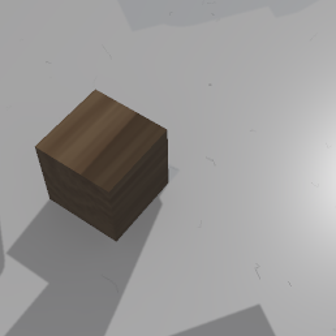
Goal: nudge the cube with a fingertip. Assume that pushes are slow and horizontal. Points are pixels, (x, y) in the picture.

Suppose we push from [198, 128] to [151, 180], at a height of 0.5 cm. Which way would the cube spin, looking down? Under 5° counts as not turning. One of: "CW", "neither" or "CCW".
CW
